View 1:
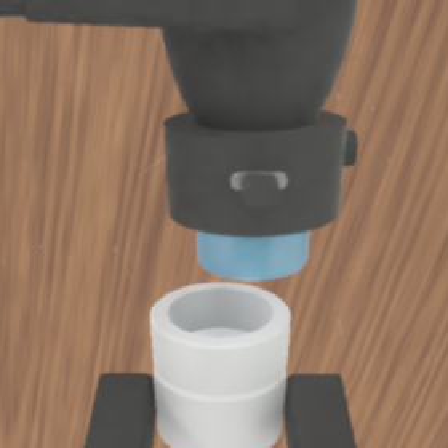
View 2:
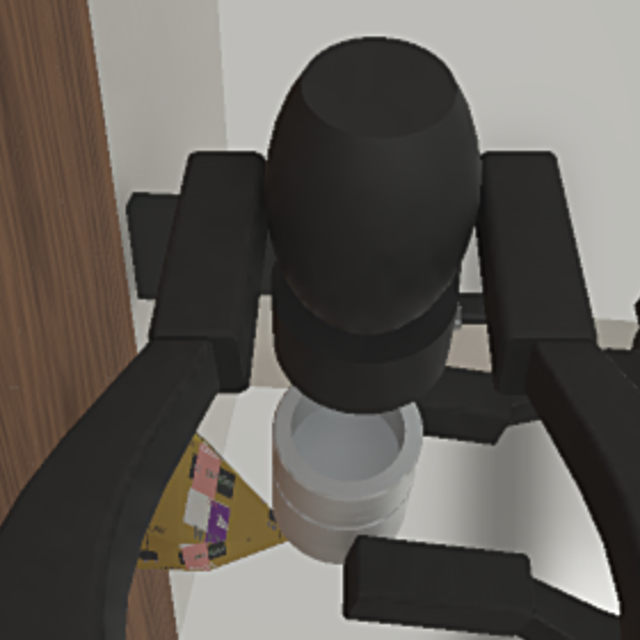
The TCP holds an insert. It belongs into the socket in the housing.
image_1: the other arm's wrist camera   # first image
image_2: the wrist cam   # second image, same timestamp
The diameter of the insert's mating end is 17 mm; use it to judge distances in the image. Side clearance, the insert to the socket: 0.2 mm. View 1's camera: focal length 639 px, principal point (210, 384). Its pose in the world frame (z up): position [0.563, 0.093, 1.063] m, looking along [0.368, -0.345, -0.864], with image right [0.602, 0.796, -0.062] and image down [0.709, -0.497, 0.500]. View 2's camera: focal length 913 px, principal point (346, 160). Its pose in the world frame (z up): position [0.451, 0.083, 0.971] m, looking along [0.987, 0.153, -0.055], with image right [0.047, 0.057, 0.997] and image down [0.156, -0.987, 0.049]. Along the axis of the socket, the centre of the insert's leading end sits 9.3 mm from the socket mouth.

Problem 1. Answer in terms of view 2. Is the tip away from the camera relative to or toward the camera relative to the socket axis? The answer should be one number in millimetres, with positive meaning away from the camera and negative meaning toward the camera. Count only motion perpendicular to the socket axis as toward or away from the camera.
5.0
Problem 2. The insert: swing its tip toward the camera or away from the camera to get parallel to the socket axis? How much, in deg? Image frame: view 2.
Toward, 1 degree
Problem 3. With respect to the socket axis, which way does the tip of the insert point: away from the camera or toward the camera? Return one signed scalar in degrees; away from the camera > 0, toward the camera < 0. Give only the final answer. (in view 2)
1
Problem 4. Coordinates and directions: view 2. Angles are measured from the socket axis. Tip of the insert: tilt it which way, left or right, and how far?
2° to the left
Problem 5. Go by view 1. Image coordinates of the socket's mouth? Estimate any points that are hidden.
(220, 311)
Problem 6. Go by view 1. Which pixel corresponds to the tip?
(252, 260)
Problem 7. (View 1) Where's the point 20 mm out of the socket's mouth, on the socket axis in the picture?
(220, 189)
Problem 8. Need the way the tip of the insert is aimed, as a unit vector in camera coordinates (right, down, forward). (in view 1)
[0.02, 0.85, 0.53]
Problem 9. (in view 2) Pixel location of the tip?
(359, 365)
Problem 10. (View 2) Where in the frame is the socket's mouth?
(348, 427)
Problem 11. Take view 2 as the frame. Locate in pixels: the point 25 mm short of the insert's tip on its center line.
(366, 259)
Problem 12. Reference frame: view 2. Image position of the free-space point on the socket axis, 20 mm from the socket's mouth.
(357, 352)
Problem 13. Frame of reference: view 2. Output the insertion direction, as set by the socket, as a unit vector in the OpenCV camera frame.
[-0.06, 0.71, 0.70]
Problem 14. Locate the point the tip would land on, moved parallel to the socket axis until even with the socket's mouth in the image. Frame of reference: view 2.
(355, 398)
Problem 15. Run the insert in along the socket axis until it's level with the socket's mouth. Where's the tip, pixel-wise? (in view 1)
(250, 313)
